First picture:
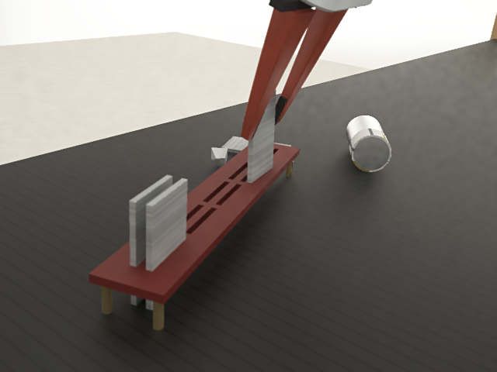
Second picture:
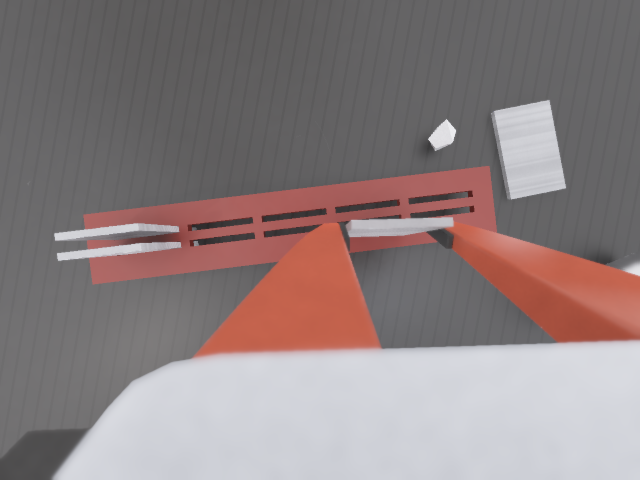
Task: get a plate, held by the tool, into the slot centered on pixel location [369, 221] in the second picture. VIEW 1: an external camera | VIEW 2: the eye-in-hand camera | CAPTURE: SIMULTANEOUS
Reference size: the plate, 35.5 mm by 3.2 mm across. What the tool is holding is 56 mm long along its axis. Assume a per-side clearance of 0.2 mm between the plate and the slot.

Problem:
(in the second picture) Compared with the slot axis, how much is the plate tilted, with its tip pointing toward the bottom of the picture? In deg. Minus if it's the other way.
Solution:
3
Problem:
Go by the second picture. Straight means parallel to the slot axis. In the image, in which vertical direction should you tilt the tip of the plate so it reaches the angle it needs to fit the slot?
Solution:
Up
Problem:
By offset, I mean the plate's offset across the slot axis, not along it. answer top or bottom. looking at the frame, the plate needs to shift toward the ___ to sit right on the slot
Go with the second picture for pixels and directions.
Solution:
top
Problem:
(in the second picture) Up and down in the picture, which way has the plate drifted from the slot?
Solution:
Down
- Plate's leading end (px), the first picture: (260, 174)
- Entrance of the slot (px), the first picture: (251, 172)
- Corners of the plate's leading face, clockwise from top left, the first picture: (247, 182), (268, 166), (272, 167), (251, 183)
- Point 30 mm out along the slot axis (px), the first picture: (254, 131)
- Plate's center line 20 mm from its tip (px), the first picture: (261, 147)
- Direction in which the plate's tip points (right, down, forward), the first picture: [-0.03, 0.93, 0.37]
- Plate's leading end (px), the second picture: (370, 233)
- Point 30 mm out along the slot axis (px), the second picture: (382, 217)
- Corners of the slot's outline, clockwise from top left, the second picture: (336, 222), (401, 214), (401, 220), (337, 228)
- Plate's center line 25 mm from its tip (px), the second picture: (381, 230)
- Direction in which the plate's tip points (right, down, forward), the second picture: [-0.01, 0.04, 1.00]
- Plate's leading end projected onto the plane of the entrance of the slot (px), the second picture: (370, 233)
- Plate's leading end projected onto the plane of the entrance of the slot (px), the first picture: (260, 174)
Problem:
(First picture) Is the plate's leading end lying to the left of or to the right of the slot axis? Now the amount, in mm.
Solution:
6 mm right
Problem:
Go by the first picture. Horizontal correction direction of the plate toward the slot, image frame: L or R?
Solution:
L
